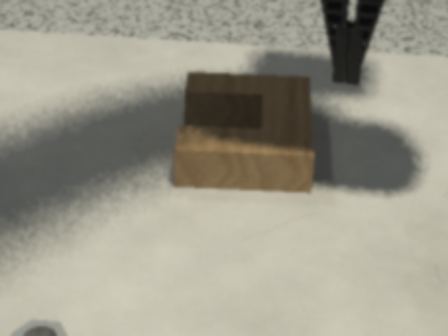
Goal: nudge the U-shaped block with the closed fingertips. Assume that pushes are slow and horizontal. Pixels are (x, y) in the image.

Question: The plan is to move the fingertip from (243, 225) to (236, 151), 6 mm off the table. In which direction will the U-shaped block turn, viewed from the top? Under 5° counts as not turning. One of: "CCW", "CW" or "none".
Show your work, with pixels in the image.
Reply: In the image, it goes mostly up.
The center of mass is at (255, 129). Projected to the push's height, it's at (254, 136).
The push's line passes left of the center of mass.
Pushing up, left of the center of mass, turns it clockwise.
Answer: CW
